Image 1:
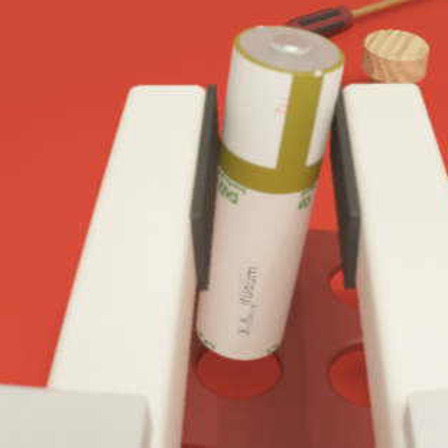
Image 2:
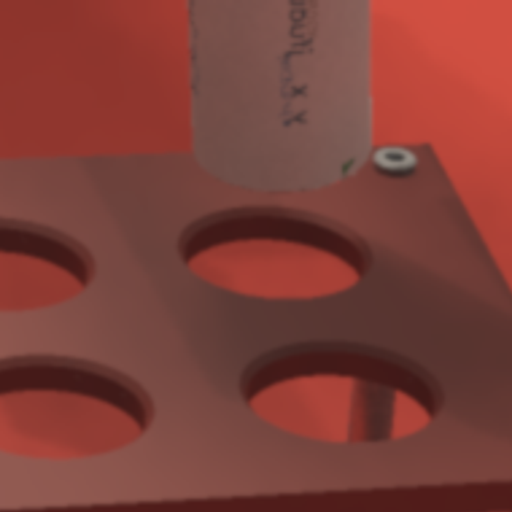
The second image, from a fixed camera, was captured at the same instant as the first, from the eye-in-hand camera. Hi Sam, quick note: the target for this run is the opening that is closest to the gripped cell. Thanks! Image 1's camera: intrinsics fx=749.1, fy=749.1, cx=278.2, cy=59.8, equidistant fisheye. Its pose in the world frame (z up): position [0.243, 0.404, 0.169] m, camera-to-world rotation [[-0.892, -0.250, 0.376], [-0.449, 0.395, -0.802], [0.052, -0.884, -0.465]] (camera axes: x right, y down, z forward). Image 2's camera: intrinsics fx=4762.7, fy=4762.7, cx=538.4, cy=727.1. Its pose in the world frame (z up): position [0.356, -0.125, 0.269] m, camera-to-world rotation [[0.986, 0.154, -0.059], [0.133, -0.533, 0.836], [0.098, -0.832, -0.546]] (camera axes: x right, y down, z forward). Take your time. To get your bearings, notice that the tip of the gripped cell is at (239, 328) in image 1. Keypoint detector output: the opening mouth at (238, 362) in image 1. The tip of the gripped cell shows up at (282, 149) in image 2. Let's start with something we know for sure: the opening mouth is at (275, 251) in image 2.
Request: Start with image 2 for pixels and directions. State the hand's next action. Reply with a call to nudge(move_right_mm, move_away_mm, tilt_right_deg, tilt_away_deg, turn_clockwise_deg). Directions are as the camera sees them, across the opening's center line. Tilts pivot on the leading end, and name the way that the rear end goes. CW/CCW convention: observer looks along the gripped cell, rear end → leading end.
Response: nudge(0.1, -0.2, 5, 4, 0)
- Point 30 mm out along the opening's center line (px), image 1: (241, 265)
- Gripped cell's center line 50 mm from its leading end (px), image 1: (275, 126)
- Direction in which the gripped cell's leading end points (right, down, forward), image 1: [-0.15, 0.89, 0.42]
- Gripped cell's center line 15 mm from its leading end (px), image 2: (279, 19)
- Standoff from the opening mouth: 12 mm
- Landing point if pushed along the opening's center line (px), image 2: (274, 250)
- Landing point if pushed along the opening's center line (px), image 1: (238, 363)
